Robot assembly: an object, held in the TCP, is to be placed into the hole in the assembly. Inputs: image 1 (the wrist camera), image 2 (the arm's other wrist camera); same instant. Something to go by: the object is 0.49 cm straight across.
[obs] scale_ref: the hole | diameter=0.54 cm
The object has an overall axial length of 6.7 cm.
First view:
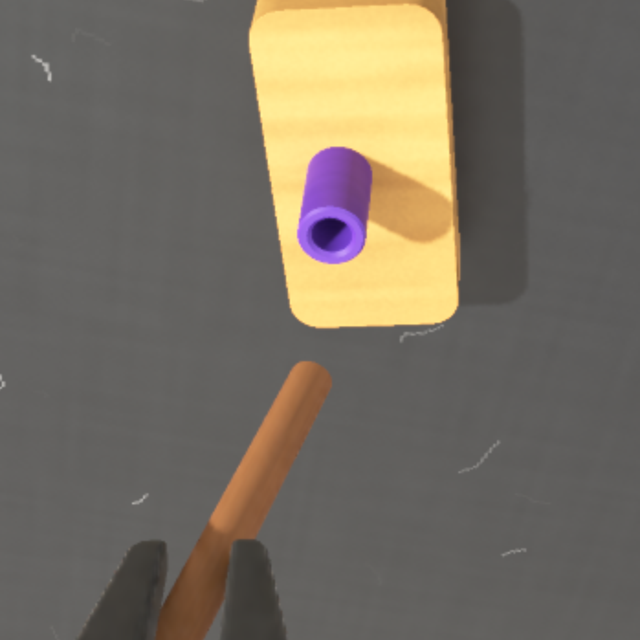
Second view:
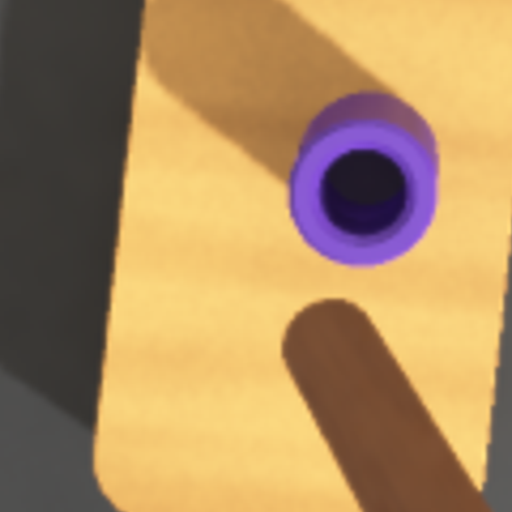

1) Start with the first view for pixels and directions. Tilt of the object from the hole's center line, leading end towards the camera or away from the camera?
Away

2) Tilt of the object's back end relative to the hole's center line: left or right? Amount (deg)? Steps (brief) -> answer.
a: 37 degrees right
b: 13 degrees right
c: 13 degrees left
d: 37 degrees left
Leading end at (311, 379)
30 mm back along its center line: (220, 552)
If it were straight, that would be at (285, 575)
The difference has a component of 67.3 px left
At about 10.15 px/mm, that's 67.3 / 10.15 = 6.6 mm
Its back end leans asin(6.6 / 30) = 13° that way, so its leading end points right
Answer: c

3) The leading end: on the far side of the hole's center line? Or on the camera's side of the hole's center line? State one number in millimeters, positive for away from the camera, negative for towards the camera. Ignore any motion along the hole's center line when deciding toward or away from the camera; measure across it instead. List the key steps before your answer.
Leading end at (311, 379), hole at (331, 237)
Gap along the axis ≈ 32.6 mm
Pushed straight in, it lands at (333, 216)
Its miss has a component of 21.2 px towards the camera
Scale that way ≈ 6.36 px/mm
Offset = 21.2 / 6.36 = 3.3 mm
Answer: -3.3
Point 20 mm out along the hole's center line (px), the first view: (318, 332)
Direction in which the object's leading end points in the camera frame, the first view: [0.26, -0.61, 0.75]
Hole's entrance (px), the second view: (362, 193)
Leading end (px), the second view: (329, 344)
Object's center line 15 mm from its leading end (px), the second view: (381, 435)
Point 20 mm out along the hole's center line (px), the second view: (354, 244)
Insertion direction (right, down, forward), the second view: [-0.14, -0.01, 0.99]
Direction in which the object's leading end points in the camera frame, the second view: [-0.33, -0.12, 0.94]
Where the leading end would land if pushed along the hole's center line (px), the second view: (347, 246)

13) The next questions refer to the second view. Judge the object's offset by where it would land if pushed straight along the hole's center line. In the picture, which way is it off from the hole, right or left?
left
